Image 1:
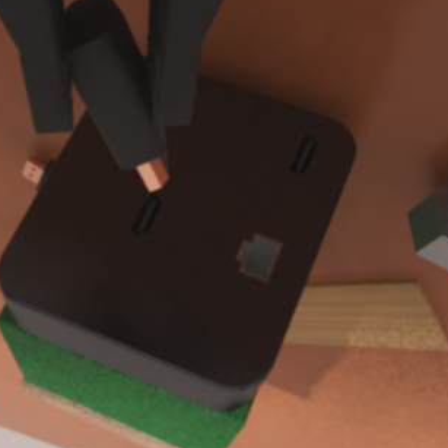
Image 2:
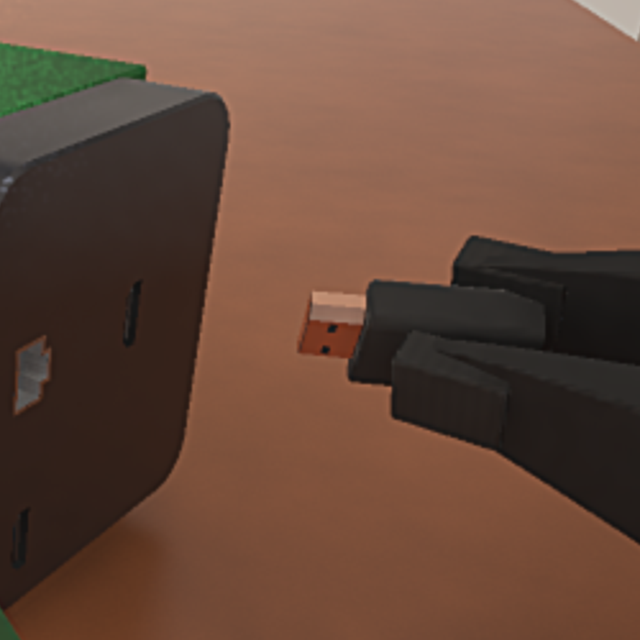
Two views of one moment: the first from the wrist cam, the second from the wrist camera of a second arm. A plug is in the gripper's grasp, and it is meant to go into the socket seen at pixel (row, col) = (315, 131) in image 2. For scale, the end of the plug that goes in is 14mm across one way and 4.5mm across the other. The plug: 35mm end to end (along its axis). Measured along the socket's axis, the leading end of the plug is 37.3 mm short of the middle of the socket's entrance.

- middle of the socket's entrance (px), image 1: (147, 214)
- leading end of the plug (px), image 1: (158, 166)
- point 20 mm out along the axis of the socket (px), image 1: (150, 169)
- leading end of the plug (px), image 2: (303, 326)
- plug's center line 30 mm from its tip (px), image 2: (492, 344)
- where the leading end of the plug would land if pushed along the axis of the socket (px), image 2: (120, 273)
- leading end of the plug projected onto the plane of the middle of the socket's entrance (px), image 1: (151, 253)
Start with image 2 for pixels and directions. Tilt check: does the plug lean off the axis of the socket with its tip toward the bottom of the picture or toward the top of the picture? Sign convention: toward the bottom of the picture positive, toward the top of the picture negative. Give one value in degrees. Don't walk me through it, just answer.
12
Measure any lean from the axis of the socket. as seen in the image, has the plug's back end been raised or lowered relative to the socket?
it's been raised.
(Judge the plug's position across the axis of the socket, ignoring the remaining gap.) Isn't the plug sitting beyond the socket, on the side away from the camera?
No
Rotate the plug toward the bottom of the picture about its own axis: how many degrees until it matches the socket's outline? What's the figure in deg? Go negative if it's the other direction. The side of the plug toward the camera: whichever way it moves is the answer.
-28
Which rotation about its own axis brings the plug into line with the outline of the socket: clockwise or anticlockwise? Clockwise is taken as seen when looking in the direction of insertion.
clockwise
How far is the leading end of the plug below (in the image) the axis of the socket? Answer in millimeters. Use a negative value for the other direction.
-7.4
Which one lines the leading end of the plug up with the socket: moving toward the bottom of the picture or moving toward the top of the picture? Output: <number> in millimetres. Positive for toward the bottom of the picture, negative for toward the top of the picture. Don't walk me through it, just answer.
7.4
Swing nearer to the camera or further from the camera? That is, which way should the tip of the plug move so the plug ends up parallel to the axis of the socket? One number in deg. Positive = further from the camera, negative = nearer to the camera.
24
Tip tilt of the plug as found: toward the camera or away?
As found, the tip is tilted 24° toward the camera.
